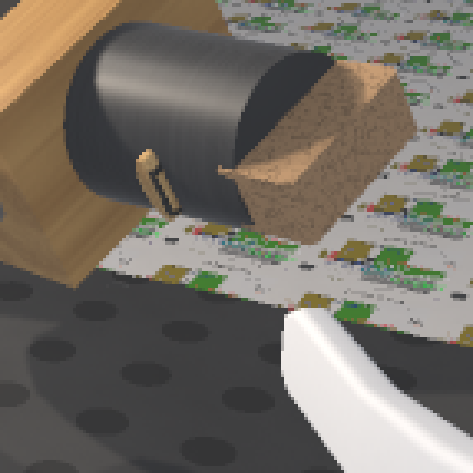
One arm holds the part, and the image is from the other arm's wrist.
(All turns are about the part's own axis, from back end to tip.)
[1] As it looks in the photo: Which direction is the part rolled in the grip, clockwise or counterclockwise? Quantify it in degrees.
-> Counterclockwise, 19°
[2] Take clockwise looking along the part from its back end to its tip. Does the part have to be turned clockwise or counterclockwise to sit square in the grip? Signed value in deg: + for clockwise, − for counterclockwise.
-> -19
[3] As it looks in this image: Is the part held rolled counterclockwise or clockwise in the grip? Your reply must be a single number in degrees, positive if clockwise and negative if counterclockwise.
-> -19
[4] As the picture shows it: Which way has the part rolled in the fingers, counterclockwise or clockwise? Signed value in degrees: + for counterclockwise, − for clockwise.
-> 19
